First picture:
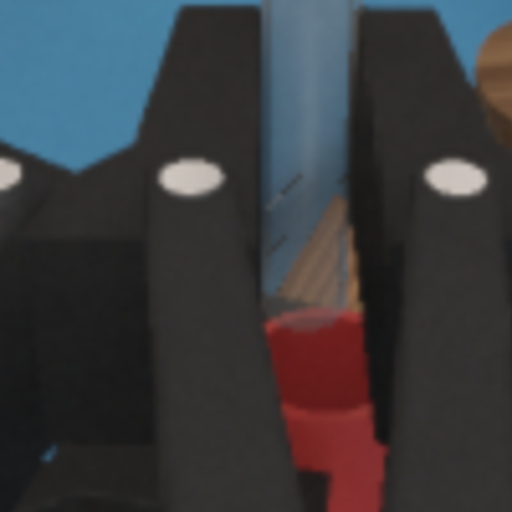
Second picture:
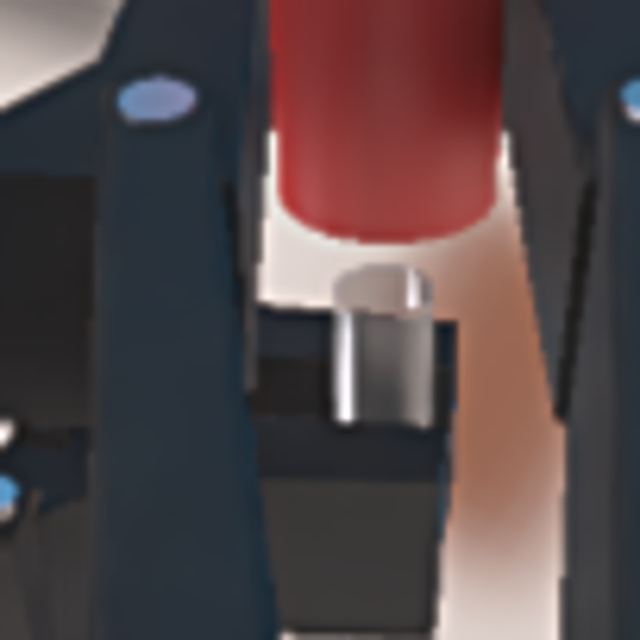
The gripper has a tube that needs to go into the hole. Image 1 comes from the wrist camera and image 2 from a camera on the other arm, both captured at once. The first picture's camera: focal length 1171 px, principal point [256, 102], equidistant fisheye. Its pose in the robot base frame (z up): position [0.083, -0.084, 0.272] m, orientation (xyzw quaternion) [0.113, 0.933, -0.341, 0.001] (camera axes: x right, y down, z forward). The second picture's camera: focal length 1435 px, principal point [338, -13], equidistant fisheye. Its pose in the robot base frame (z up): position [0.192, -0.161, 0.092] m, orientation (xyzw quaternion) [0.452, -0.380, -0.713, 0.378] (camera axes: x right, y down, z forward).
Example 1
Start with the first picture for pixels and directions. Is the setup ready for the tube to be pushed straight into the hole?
Not yet. Move the tube 0.0029 m to the right. Then guide it straight in.
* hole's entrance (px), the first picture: [325, 362]
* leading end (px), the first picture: [303, 302]
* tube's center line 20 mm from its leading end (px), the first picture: [307, 152]
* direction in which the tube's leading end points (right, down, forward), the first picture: [0.00, 0.88, 0.48]
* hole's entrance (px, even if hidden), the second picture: [387, 188]
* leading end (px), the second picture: [382, 289]
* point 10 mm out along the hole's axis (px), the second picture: [387, 279]
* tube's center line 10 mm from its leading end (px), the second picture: [382, 374]
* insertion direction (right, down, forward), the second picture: [-0.01, -0.94, -0.35]
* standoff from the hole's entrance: 0.0092 m
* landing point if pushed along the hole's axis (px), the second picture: [382, 203]
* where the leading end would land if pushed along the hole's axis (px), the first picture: [301, 363]
